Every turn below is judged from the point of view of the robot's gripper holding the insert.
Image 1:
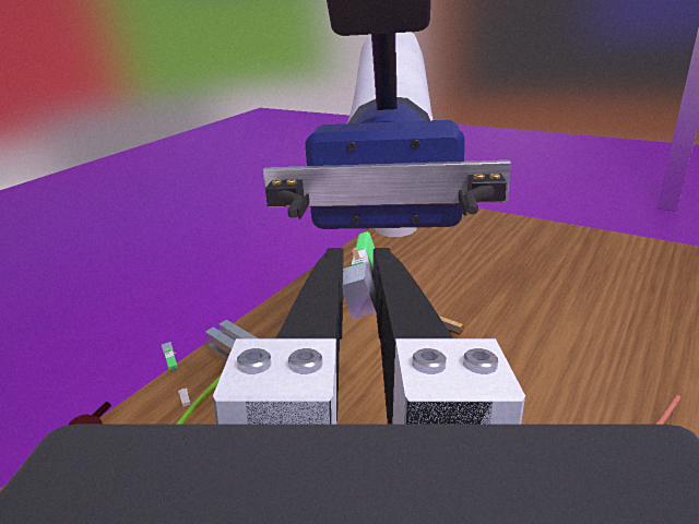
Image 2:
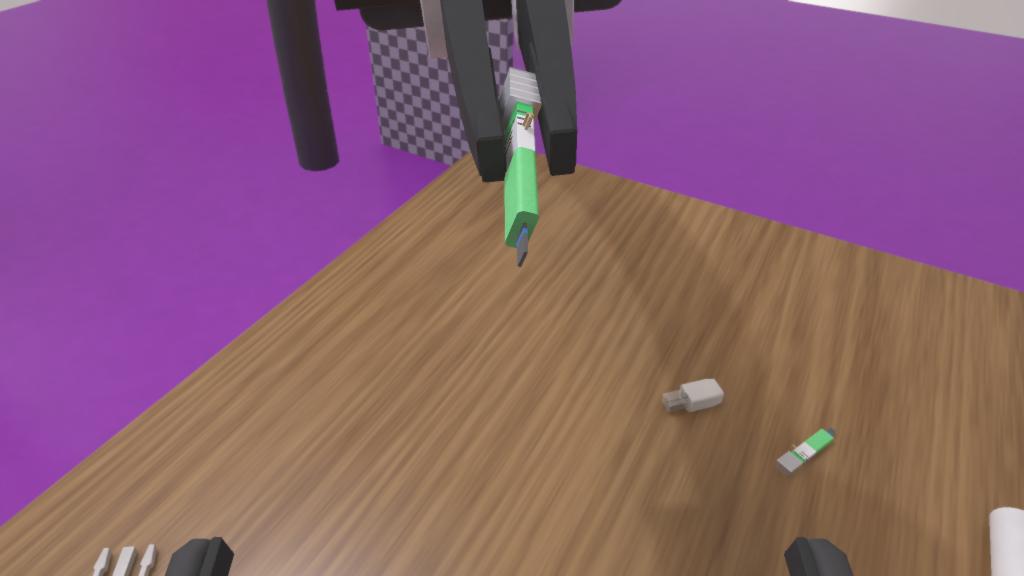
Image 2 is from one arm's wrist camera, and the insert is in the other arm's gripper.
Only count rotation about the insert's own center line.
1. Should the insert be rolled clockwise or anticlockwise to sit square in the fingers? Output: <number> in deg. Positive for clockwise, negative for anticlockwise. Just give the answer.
20
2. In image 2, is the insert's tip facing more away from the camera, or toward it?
toward
